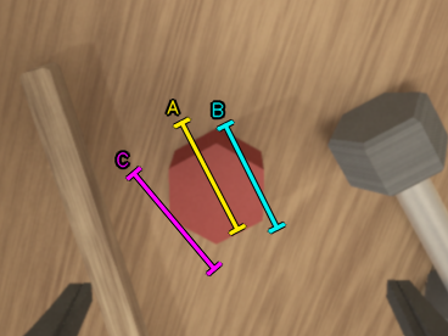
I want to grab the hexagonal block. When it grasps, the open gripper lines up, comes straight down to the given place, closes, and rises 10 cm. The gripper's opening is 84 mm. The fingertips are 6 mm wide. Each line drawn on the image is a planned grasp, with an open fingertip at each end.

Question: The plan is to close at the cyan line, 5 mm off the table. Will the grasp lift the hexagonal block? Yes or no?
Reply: No
